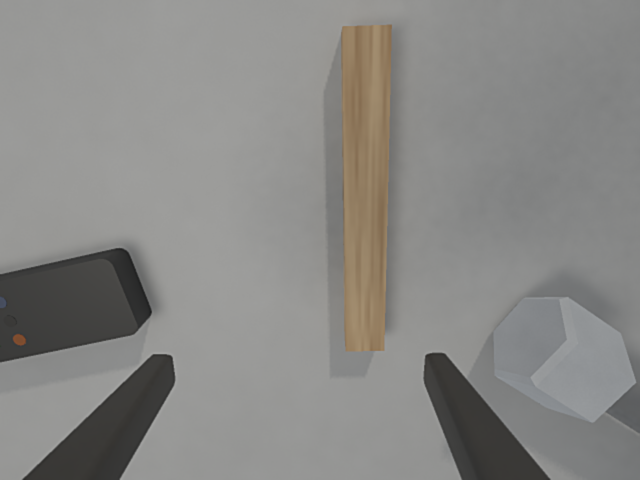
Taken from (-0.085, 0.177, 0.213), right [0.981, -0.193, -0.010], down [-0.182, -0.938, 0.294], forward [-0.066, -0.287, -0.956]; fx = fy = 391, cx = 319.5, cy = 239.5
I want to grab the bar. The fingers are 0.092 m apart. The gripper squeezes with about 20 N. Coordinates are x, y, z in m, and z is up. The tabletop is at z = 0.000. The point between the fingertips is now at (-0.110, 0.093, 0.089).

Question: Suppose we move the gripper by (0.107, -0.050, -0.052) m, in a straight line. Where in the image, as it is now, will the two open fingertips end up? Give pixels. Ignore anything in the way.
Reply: (438, 355) and (619, 355)

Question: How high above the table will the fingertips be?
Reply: 0.037 m

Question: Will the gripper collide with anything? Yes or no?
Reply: Yes

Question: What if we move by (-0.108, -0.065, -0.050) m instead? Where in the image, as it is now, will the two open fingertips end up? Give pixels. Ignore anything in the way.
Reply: (56, 444) and (220, 444)

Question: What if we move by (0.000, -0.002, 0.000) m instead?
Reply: (176, 373) and (424, 373)

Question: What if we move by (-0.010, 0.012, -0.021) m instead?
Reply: (161, 317) and (384, 315)

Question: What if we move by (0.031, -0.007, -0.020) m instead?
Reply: (267, 341) and (489, 340)
